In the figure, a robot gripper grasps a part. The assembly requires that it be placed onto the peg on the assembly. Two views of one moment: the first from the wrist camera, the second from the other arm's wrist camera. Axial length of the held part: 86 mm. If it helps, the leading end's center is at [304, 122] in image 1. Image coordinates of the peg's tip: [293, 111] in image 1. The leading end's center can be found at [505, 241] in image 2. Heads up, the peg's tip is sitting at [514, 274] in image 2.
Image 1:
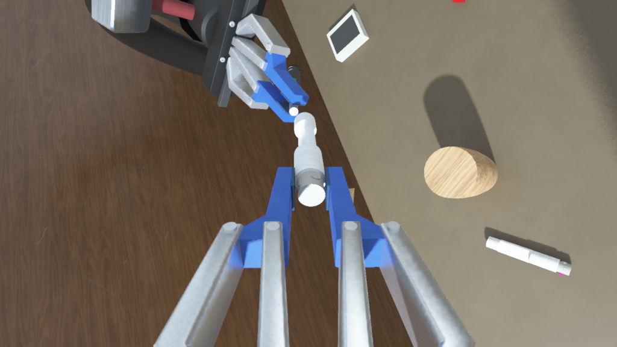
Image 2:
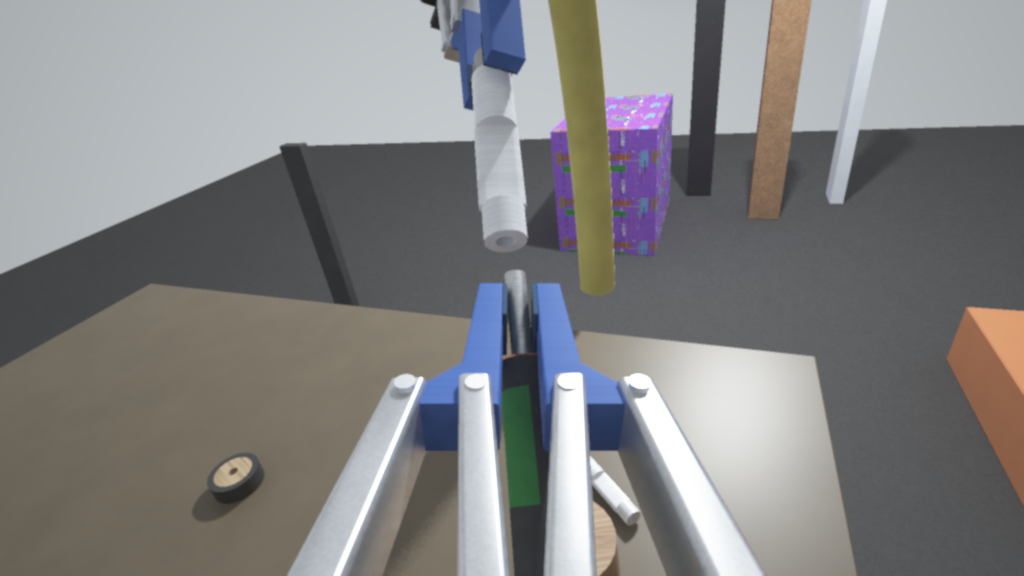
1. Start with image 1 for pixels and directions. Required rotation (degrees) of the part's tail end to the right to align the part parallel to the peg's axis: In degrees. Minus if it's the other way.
0

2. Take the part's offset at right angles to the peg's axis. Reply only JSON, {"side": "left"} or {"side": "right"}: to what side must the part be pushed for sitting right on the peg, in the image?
{"side": "left"}
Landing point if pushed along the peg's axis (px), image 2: [509, 285]
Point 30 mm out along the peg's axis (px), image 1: [294, 128]
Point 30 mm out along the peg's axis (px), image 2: [507, 194]
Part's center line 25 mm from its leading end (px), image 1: [306, 137]

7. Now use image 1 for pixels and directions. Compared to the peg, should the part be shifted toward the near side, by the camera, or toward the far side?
Toward the near side, 1.8 mm.

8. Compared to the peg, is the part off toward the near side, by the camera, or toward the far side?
Toward the far side, 1.8 mm.
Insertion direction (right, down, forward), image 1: [-0.05, -0.53, 0.84]
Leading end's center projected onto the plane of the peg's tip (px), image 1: [303, 113]

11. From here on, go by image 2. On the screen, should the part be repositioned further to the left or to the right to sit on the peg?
It should be repositioned further to the right.
